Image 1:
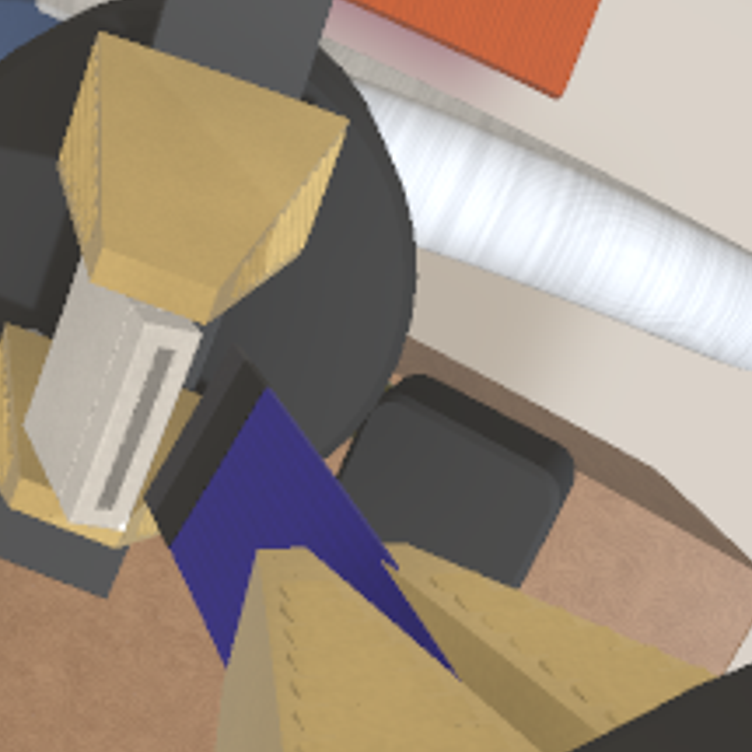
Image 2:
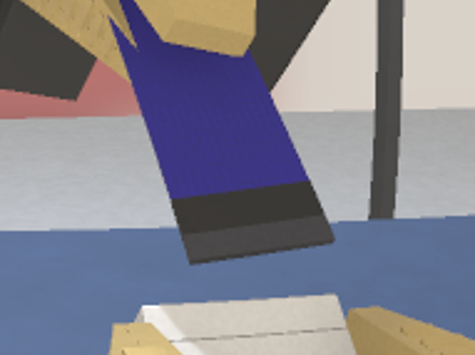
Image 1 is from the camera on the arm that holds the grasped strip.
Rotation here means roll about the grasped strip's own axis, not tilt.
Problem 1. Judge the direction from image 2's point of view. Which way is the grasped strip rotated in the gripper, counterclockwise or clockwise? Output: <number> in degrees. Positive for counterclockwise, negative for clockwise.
21

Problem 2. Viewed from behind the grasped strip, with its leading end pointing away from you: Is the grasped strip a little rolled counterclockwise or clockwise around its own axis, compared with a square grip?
clockwise
